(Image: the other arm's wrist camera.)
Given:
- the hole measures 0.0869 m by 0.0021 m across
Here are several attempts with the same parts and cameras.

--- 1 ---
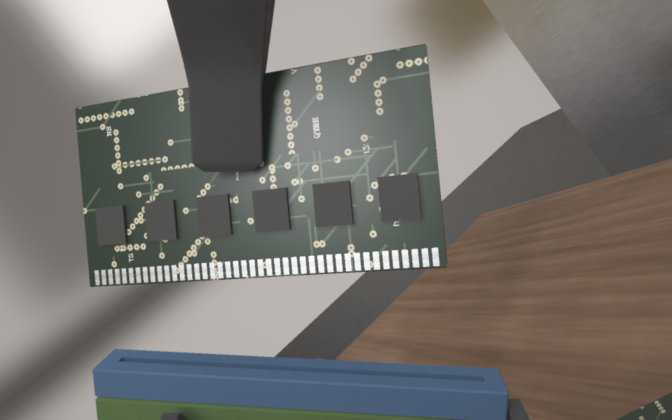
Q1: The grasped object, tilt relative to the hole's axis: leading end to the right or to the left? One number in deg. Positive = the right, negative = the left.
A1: 4
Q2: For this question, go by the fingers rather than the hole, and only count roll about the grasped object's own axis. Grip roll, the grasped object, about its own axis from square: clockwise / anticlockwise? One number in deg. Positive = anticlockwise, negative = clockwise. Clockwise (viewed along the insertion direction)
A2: -21
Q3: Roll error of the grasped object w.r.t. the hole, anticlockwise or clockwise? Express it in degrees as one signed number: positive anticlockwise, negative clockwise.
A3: -11

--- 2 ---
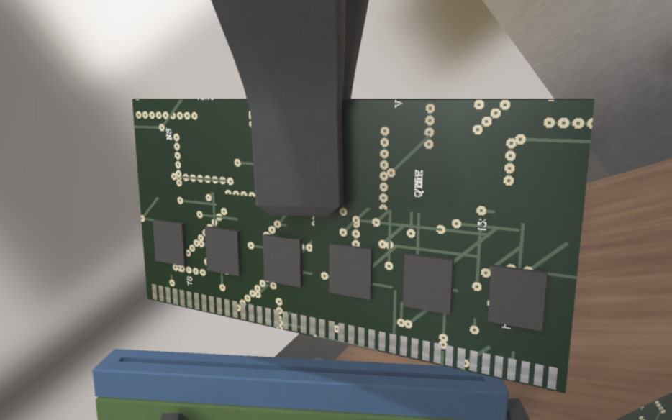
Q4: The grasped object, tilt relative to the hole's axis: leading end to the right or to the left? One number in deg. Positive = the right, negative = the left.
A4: 0
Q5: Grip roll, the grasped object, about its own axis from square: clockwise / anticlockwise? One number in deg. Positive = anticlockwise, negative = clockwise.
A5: -16
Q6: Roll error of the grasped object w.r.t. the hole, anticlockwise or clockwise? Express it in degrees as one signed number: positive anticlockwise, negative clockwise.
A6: -21

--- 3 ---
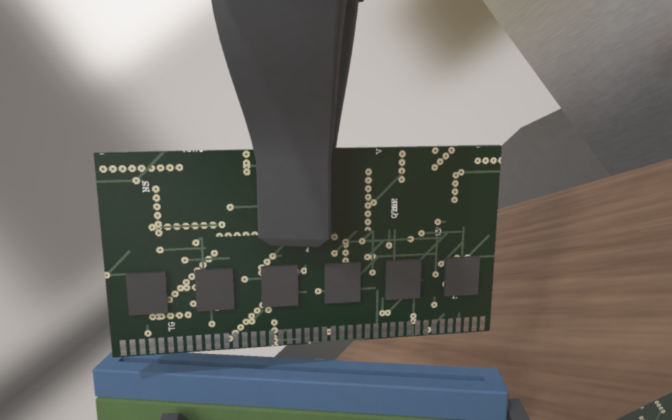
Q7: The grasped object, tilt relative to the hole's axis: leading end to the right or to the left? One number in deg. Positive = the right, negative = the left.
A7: 0
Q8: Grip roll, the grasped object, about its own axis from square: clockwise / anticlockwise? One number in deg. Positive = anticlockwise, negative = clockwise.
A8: 15
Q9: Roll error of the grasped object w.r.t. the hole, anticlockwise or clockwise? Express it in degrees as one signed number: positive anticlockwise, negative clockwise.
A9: 15

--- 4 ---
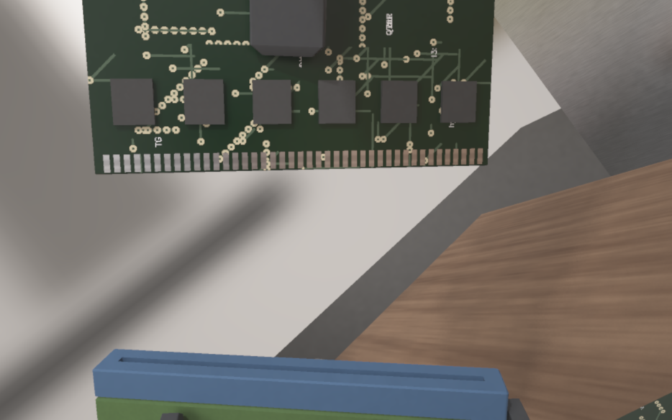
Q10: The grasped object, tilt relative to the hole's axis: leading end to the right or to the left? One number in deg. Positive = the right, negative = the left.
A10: 0
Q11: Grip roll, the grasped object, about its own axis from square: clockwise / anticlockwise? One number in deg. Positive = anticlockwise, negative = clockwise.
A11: 17
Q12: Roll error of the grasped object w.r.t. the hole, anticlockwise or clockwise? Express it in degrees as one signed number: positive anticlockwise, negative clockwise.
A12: 17

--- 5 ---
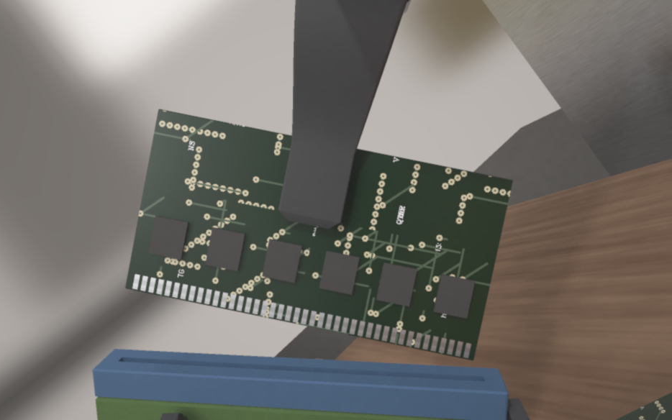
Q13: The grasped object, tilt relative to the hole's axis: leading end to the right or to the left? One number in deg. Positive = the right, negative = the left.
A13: -12
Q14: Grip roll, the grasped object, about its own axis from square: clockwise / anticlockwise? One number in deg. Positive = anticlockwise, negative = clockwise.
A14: 0
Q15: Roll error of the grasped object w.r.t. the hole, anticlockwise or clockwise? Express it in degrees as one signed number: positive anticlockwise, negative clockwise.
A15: 4

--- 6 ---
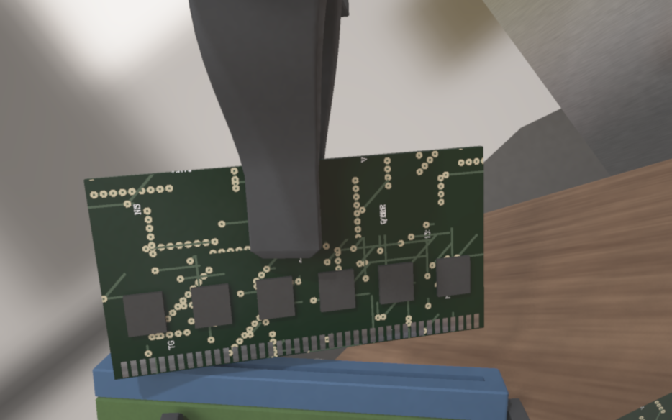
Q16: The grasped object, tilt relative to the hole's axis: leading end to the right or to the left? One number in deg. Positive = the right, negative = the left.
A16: 3
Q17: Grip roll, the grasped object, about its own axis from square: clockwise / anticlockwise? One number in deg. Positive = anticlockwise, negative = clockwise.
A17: 16
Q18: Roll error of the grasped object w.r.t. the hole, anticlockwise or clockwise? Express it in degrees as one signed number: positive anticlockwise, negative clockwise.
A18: 16

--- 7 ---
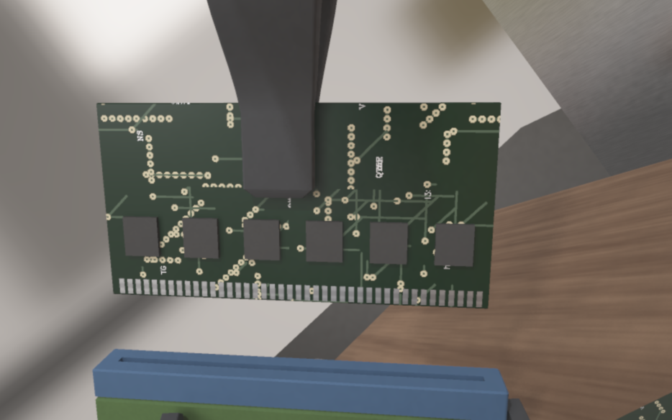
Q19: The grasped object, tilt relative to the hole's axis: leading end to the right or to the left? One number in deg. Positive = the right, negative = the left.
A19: 0
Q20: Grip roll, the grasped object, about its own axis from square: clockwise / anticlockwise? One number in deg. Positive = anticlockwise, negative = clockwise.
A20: 0
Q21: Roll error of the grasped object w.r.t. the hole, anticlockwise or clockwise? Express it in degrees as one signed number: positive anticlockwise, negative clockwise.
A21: 0

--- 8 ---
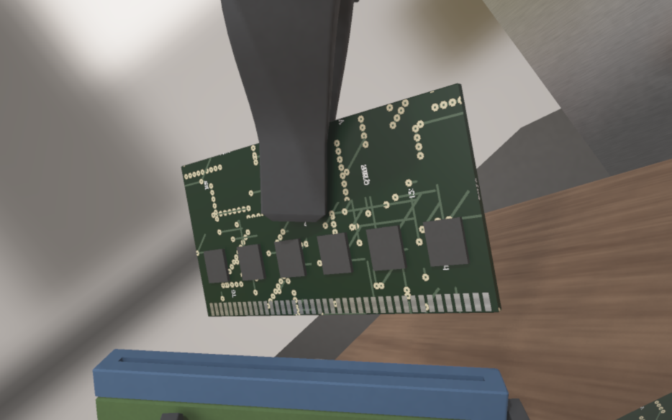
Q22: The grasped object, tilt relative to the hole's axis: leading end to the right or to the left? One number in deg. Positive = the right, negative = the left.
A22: 10
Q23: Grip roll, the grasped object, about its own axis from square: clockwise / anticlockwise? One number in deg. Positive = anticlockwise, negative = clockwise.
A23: -30
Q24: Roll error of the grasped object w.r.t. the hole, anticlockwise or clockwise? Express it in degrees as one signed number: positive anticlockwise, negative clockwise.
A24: -31
